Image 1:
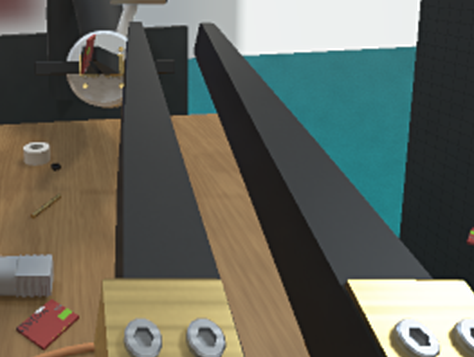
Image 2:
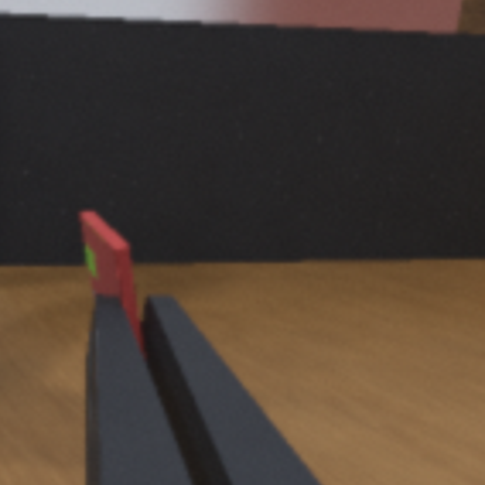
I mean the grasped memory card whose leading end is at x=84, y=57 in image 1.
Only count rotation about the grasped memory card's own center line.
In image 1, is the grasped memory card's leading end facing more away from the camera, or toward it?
toward

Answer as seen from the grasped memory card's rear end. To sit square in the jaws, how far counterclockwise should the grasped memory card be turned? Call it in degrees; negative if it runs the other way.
-14

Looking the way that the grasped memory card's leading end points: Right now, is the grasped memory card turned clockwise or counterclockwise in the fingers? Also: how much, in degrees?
counterclockwise, 14°
